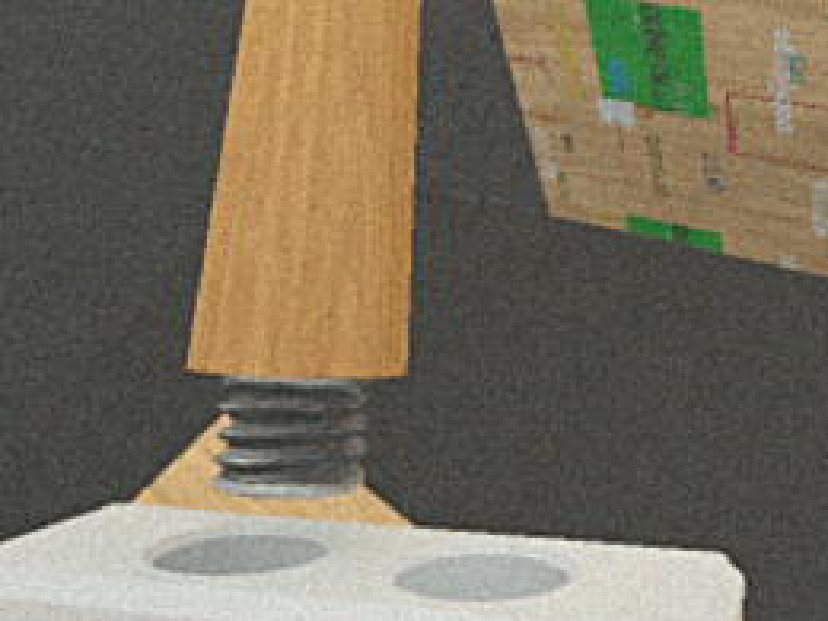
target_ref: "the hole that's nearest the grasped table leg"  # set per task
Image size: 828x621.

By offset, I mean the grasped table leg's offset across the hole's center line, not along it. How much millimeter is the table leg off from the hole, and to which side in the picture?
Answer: 4.1 mm to the right
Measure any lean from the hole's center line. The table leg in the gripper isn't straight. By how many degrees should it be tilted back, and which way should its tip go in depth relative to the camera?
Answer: 2°, tip away from the camera
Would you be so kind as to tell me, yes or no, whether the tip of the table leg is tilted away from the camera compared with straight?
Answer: No
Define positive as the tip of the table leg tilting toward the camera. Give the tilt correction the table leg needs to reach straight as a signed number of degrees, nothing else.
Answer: -2
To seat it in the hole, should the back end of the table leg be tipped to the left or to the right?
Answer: left
